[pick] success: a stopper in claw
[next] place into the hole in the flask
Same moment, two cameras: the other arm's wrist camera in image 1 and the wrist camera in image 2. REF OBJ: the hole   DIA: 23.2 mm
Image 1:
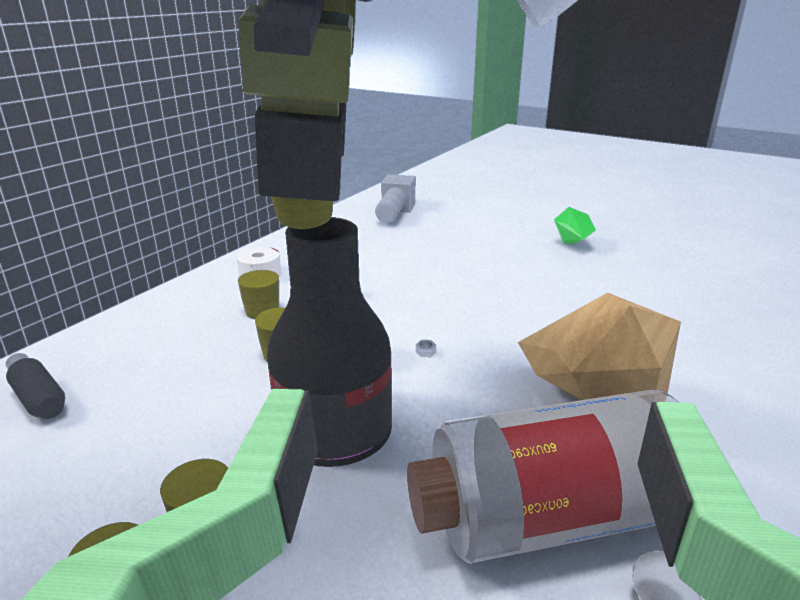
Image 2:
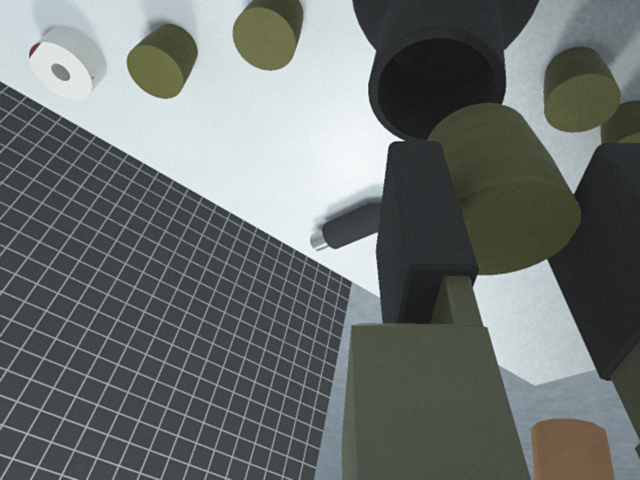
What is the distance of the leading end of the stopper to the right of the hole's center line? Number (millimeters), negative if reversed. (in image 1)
-5.6
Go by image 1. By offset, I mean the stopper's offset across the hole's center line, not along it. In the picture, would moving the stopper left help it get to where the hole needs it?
No
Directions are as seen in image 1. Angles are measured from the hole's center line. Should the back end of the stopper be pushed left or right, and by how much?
Right, 2°
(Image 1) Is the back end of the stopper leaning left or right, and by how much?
Left, 2°
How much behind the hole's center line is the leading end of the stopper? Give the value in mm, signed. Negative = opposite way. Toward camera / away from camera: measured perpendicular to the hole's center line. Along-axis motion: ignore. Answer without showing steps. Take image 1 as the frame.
-8.6
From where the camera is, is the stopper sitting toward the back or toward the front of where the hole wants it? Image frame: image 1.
front
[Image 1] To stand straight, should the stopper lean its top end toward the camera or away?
away
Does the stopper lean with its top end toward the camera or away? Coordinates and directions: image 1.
toward
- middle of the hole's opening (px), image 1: (321, 228)
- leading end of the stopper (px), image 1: (305, 214)
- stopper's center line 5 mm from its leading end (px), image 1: (303, 201)
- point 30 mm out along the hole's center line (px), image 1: (316, 148)
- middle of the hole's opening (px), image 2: (434, 93)
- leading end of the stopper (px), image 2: (475, 146)
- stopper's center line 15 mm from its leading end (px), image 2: (492, 201)
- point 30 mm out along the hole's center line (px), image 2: (425, 197)
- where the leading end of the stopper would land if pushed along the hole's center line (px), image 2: (475, 117)
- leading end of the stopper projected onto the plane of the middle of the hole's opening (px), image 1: (306, 238)
